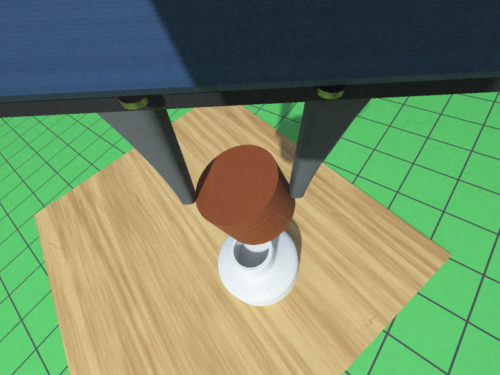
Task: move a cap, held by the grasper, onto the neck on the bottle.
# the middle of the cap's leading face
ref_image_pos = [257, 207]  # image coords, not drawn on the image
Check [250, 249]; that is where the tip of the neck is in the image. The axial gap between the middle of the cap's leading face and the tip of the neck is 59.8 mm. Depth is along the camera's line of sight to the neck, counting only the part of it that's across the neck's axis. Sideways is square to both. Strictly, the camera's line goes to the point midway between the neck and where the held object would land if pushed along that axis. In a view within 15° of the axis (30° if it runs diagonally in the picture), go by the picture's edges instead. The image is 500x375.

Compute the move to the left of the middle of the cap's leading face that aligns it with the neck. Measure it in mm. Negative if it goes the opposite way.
12.5
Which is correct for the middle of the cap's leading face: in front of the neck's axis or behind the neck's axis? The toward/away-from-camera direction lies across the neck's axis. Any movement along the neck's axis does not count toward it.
in front
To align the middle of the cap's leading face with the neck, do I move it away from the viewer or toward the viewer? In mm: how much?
away, 8.8 mm
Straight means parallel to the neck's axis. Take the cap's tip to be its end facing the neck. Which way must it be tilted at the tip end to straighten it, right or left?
left
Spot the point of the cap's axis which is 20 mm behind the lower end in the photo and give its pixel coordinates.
[236, 184]
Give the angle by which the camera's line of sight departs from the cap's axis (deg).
33°
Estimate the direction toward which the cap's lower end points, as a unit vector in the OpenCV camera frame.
[0.40, 0.47, 0.79]
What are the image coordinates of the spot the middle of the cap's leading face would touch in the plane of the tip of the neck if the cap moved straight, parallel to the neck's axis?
[274, 251]
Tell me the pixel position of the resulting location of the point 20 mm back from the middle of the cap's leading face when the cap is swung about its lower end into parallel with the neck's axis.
[247, 181]
